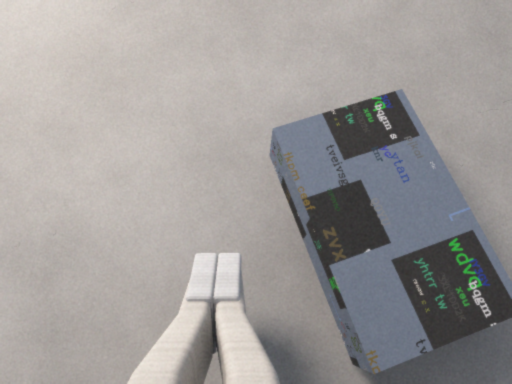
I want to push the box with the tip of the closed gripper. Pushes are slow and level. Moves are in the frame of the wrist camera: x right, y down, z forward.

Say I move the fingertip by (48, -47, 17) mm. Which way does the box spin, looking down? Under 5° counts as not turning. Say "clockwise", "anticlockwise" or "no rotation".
clockwise

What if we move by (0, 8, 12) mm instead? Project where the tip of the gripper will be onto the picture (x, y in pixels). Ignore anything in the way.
(223, 295)

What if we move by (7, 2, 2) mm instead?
(240, 284)
